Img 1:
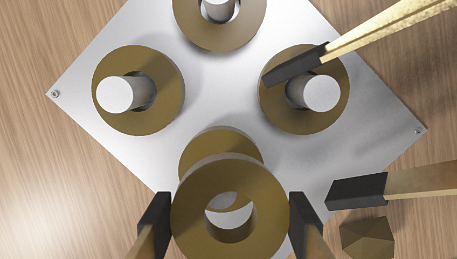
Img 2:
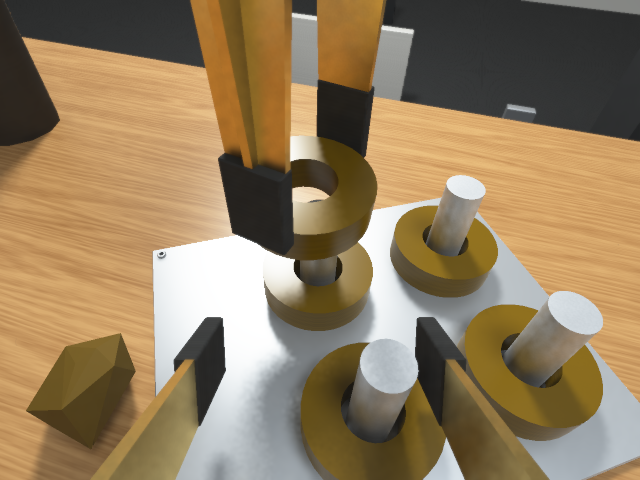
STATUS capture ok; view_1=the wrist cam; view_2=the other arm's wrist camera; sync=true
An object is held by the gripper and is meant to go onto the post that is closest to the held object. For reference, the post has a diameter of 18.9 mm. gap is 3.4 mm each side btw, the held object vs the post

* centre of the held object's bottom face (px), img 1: (228, 205)
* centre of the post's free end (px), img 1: (219, 193)
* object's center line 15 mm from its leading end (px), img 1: (230, 216)
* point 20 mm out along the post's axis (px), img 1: (218, 208)
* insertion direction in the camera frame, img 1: [0.00, -0.17, 0.99]
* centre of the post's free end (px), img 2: (320, 213)
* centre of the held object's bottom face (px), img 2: (305, 207)
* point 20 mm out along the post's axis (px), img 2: (322, 177)
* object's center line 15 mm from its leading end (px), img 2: (306, 181)
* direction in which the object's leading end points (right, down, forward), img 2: [-0.06, 0.62, 0.78]
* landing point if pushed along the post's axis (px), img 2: (305, 215)
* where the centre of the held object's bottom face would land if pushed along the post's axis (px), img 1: (228, 201)
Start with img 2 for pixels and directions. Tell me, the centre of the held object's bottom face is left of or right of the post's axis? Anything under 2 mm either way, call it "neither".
left
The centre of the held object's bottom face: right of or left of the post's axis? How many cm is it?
left, 0.69 cm
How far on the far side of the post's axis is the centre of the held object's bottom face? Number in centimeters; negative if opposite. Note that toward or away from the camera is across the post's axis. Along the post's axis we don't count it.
-0.21
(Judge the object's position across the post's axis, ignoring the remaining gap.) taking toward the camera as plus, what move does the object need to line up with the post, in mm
-2.1 mm
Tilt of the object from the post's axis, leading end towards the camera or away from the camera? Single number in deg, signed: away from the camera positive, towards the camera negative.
5
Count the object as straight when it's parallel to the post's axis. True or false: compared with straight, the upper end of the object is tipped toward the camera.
True
